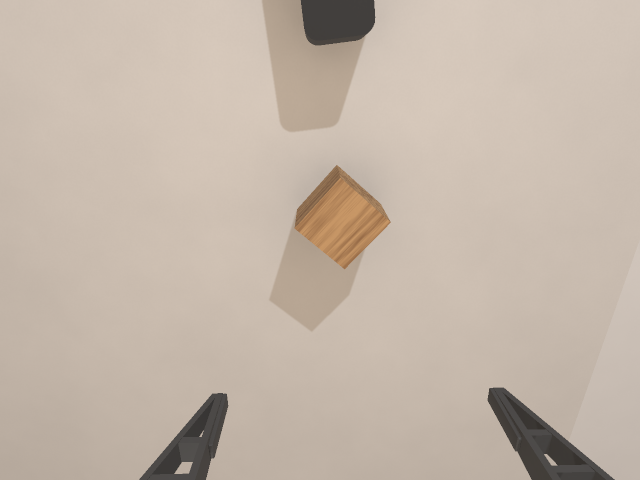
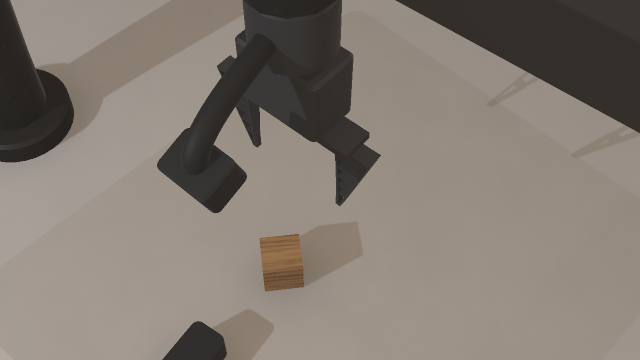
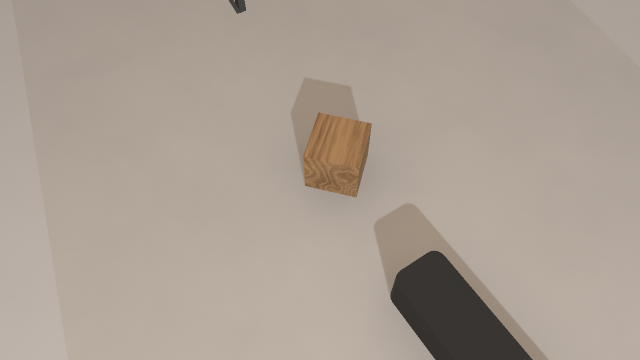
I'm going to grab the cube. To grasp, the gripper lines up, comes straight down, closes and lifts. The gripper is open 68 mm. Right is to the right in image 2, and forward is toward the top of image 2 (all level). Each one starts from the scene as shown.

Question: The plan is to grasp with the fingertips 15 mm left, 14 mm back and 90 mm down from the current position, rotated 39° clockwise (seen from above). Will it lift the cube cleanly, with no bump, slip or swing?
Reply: Yes.

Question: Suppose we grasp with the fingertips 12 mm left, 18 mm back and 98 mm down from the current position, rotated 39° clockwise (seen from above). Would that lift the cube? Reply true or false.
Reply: true

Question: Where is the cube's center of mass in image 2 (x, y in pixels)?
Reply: [281, 262]

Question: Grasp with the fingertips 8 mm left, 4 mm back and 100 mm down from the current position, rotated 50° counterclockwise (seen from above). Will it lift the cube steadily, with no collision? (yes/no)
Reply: yes

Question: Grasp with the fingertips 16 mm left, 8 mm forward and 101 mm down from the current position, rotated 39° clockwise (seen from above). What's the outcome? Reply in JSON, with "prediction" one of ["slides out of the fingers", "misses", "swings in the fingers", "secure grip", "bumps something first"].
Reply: {"prediction": "bumps something first"}

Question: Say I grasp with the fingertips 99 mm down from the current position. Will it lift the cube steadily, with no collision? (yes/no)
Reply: no

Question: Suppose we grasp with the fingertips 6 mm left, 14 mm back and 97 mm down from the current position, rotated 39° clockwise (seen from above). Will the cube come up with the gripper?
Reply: Yes

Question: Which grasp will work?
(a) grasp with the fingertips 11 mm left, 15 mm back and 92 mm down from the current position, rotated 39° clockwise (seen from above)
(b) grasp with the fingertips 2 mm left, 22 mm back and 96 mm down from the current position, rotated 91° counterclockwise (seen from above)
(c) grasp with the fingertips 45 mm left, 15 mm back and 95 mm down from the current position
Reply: (a)

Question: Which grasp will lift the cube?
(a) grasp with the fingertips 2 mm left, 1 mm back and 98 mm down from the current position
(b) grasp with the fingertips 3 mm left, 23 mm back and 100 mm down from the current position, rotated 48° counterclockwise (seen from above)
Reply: (b)
